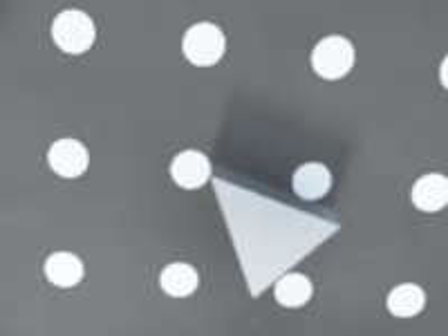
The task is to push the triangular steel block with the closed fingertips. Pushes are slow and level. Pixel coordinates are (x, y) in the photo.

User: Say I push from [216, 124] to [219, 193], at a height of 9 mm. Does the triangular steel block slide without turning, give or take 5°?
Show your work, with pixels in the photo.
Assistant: In the photo, it goes mostly down.
The center of mass is at [266, 226].
The push's line passes left of the center of mass.
Pushing down, left of the center of mass, turns it counterclockwise.
Answer: No.
